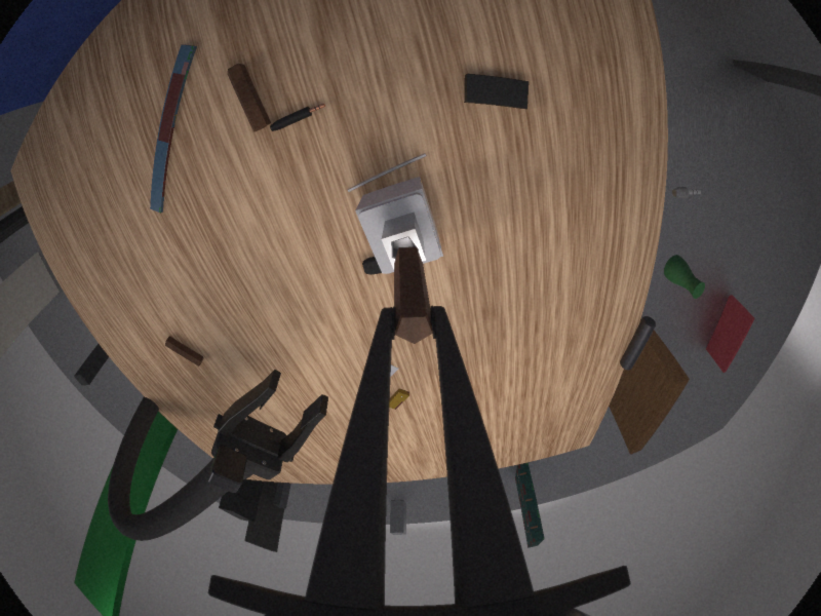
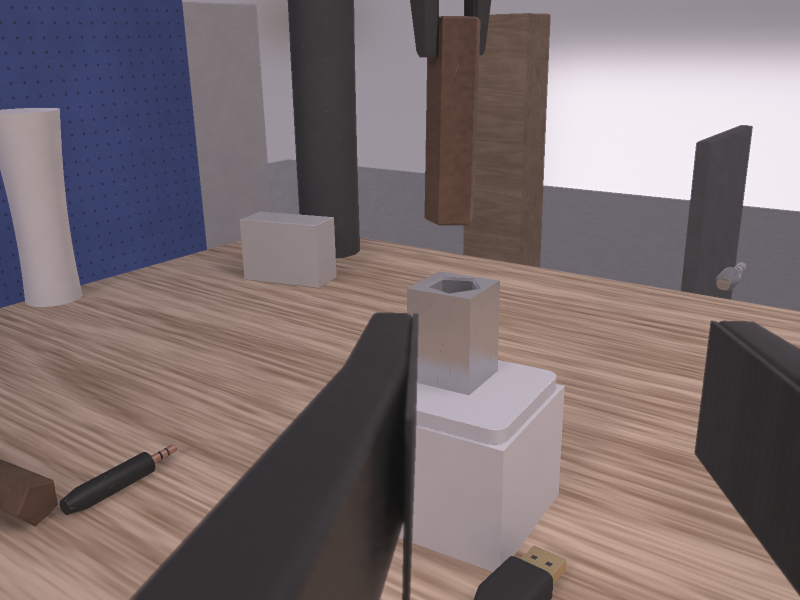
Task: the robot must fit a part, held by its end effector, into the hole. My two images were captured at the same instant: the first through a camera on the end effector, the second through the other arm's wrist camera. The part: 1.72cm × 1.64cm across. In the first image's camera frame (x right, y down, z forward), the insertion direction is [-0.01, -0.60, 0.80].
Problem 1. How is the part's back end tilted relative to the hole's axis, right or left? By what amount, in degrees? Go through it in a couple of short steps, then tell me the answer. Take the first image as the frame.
Tip at x=408, y=257
50 mm back along its center line: x=412, y=307
If it were straight, that would be at x=408, y=307
The difference has a component of 3.8 px right
At about 2.17 px/mm, that's 3.8 / 2.17 = 1.8 mm
Its back end leans asin(1.8 / 50) = 2° that way, so its tip points left
Answer: 2° right

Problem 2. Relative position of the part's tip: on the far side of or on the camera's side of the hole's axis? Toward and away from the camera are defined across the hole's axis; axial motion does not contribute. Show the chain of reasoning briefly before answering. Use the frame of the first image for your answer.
The first image: tip at x=408, y=257, hole at x=403, y=249
The second image: tip at x=450, y=221, hole at x=453, y=284
Let g be the gap along the axis, d the offset away from the first image's camera, and s the offset to the right in the first image
s ≈ 2.8 mm
In the first image it looks 4.7 mm out along the axis: 0.43 g + 0.9 d - 0.01 s = 4.7
In the second image it looks 21.6 mm out along the axis: 0.95 g - 0.22 d + 0.21 s = 21.6
Solving: g = 21.0 mm, d = -4.8 mm
Answer: camera's side

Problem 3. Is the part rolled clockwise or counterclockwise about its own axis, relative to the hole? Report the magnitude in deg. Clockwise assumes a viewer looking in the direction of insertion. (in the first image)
17° clockwise
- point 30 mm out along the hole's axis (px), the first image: x=403, y=272
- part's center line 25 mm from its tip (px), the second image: x=452, y=147
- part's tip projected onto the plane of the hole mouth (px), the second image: x=450, y=279
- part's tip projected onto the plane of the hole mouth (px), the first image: x=408, y=243

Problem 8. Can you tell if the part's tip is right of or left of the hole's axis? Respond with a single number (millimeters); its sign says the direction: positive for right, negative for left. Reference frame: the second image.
-1.3

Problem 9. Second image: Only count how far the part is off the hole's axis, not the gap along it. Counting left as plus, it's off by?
1.3 mm
